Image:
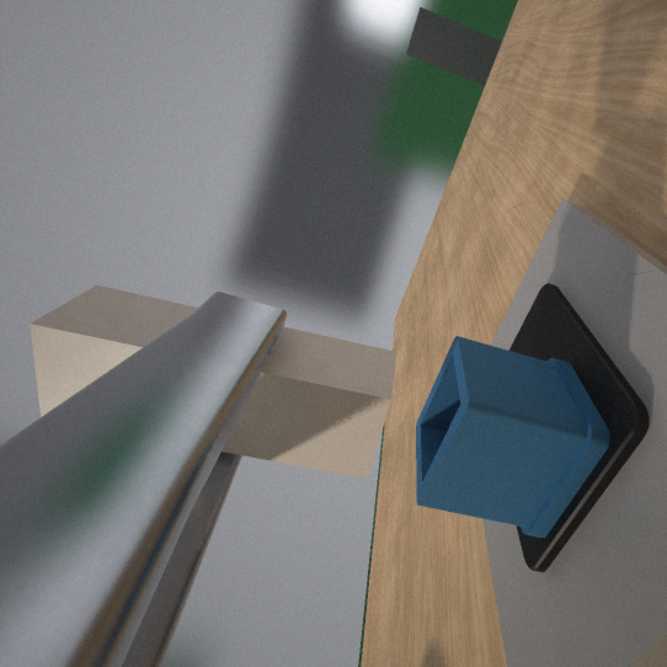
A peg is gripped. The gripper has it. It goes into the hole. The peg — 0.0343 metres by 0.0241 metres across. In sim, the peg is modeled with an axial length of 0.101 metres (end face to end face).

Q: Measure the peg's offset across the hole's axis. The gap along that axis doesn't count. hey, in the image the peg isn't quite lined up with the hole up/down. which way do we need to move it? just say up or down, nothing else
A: up
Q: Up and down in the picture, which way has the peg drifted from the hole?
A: Down
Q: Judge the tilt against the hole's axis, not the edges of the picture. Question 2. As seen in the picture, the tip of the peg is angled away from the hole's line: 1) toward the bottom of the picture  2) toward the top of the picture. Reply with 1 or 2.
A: 2
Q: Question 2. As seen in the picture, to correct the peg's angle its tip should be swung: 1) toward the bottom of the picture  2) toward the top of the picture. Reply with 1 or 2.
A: 1
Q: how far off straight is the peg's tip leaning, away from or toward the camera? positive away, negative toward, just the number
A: -4.6°
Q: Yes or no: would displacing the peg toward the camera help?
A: Yes
